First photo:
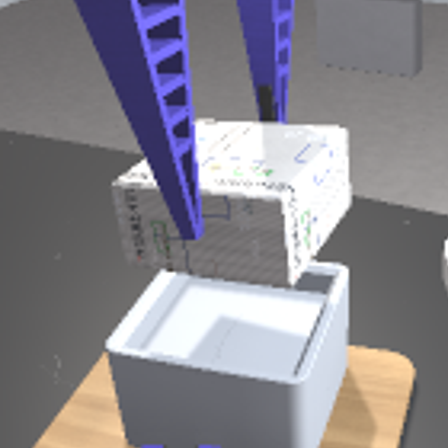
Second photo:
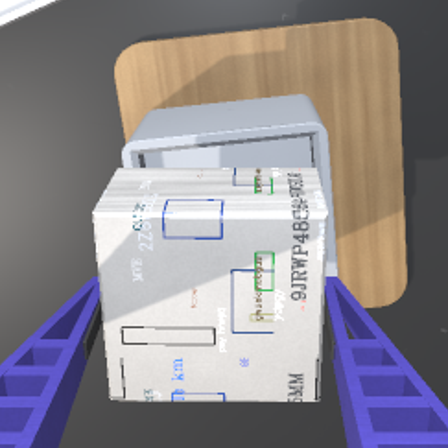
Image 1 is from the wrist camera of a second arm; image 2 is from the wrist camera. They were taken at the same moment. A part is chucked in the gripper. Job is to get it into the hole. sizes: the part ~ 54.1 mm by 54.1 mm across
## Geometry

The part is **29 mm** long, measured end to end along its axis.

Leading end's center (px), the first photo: [243, 235]
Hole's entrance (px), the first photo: [233, 305]
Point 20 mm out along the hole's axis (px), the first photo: [228, 253]
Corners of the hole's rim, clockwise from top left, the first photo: [187, 252], [334, 270], [291, 371], [120, 342]
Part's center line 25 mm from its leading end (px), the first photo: [234, 163]
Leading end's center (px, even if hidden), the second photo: [219, 253]
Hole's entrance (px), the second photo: [234, 227]
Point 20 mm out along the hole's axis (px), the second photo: [233, 256]
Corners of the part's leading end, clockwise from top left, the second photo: [122, 169], [312, 170], [306, 329], [134, 328]
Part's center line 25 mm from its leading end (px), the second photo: [213, 306]
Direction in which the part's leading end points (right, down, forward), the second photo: [0.01, -0.32, 0.95]
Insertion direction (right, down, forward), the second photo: [-0.01, -0.27, 0.96]
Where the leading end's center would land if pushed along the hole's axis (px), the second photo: [222, 217]
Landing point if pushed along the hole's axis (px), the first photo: [248, 300]
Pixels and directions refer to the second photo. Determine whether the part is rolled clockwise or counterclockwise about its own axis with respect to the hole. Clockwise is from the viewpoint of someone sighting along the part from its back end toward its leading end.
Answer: Clockwise
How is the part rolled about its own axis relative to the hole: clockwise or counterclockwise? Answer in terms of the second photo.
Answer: Clockwise
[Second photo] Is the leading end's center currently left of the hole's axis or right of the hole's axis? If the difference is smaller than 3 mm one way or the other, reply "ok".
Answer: Left
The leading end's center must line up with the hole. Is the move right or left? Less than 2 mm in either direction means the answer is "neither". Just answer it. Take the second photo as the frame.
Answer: Right
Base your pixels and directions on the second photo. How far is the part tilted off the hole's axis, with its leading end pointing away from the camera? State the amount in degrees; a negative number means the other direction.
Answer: -3
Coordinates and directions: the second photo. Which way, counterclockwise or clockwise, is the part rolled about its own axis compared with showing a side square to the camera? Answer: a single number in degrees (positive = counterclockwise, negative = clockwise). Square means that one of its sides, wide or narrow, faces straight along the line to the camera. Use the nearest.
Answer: 6
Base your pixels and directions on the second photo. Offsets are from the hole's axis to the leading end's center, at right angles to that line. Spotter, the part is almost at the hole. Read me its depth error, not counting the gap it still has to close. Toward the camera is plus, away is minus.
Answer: +3.5 mm
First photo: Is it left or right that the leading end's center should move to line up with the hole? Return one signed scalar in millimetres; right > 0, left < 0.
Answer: -5.2
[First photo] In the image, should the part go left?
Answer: Yes
